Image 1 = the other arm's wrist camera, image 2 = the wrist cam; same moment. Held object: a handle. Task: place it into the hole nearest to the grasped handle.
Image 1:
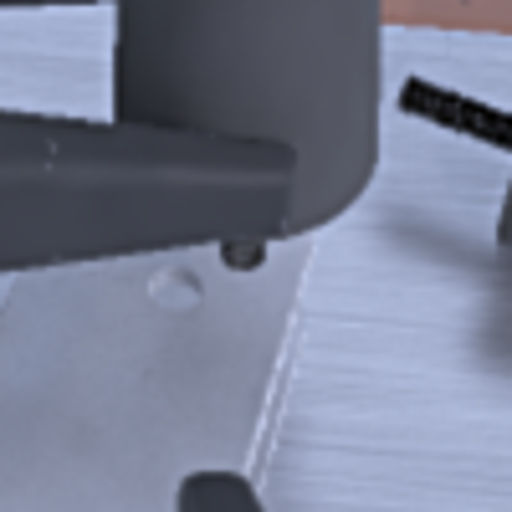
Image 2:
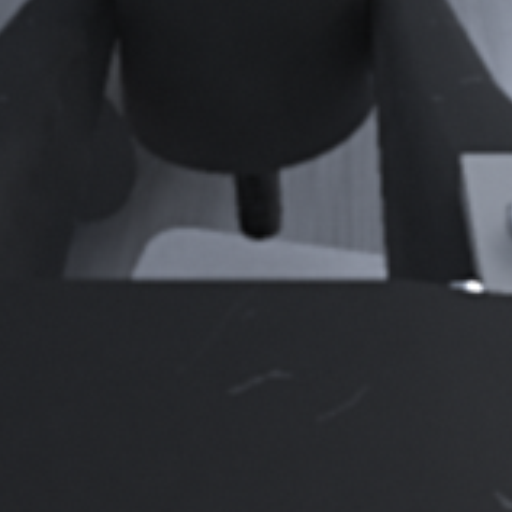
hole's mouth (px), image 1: [176, 288]
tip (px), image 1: [243, 255]
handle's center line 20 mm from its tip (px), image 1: [245, 147]
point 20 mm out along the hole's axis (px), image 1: [178, 191]
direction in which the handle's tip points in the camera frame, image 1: [0.03, 0.66, 0.75]
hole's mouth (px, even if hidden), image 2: [260, 323]
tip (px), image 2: [260, 226]
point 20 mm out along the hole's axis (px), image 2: [257, 190]
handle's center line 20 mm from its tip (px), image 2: [250, 96]
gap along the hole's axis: 0.8 cm
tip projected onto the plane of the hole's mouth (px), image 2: [261, 275]
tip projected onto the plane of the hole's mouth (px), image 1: [241, 291]

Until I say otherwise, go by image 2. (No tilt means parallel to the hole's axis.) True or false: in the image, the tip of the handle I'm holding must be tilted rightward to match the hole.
False

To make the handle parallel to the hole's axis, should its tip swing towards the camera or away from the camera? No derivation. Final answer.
towards

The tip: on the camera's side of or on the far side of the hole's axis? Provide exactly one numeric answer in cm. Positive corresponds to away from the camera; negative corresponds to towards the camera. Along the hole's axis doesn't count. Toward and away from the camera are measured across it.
0.8

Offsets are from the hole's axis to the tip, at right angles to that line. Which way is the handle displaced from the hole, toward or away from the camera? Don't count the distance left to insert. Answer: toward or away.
away

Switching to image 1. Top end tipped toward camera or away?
away

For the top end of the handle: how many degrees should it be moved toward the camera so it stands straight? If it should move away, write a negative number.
+3°
